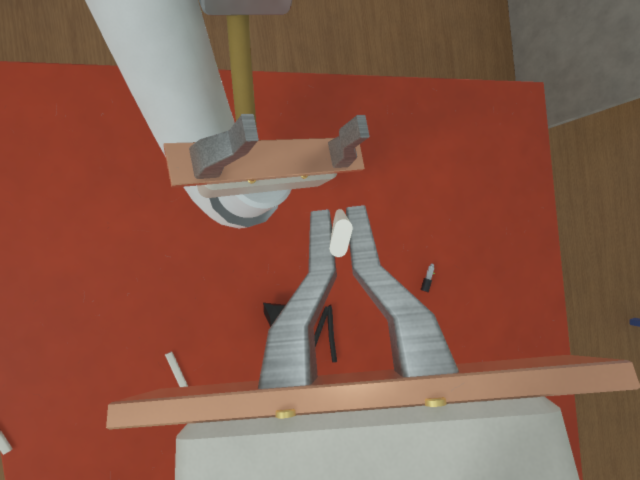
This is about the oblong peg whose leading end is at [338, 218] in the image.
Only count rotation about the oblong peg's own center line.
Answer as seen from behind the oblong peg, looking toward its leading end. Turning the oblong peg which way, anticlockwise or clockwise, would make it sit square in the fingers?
anticlockwise
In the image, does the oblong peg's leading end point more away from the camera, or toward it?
away
